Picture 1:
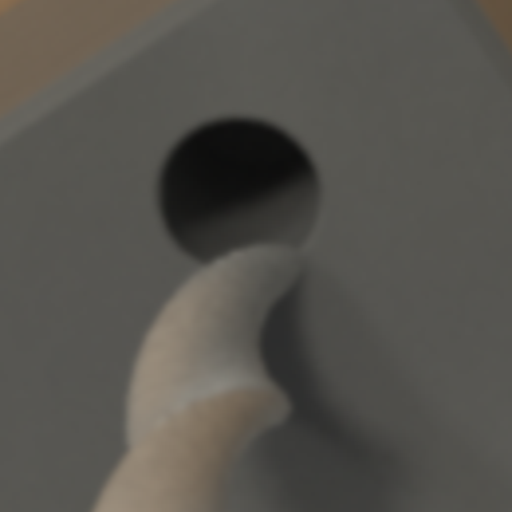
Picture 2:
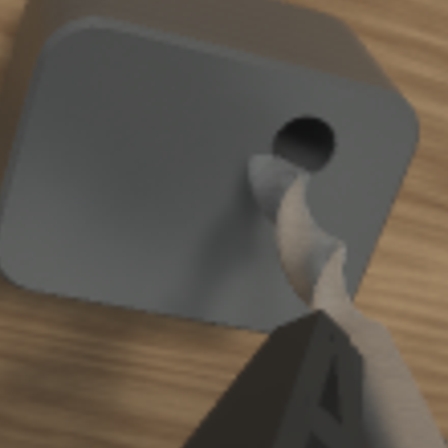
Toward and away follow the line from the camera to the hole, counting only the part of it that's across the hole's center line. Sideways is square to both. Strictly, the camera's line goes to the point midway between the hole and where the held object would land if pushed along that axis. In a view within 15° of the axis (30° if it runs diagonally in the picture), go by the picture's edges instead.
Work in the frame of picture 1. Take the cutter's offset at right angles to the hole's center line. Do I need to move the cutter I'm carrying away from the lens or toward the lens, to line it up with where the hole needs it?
I need to move it toward the lens.
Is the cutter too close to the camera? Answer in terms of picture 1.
No.
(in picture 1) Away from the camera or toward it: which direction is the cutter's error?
Away from the camera.
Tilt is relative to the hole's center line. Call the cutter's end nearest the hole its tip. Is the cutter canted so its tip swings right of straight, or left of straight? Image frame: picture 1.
Right
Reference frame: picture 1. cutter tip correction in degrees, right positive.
-2
